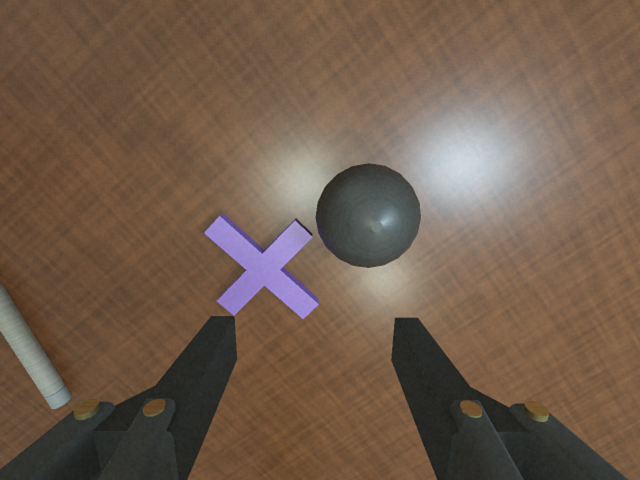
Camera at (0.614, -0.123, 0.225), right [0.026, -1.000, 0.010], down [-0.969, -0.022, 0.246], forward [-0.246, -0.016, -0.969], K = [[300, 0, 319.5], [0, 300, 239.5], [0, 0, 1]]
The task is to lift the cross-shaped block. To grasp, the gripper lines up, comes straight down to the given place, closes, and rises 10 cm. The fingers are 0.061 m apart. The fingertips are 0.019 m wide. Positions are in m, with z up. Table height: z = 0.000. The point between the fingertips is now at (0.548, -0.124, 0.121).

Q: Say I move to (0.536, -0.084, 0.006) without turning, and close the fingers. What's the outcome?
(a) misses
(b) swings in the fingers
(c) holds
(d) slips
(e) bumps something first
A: c

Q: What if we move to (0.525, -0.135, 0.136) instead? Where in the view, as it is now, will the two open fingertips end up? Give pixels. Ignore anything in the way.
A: (258, 419) and (427, 419)
